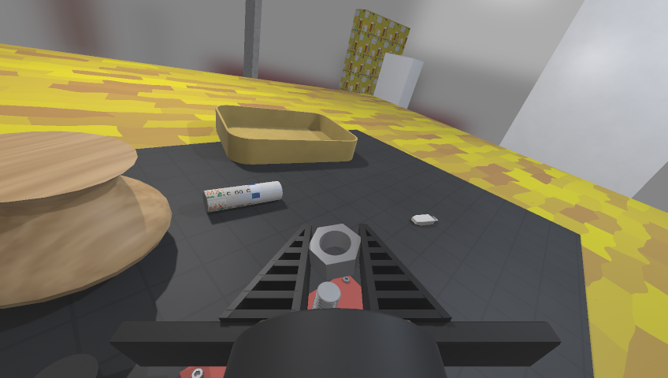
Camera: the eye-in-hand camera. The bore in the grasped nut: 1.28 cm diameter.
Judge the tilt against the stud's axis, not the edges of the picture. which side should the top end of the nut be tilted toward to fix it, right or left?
right

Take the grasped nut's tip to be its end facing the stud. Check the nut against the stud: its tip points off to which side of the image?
Right

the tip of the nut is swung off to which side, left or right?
right

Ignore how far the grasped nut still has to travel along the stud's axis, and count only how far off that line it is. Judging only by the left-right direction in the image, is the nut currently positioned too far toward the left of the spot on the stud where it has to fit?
Yes

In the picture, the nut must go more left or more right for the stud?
More right

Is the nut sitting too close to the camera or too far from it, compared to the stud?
Too close

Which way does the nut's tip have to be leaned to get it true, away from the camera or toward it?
Toward
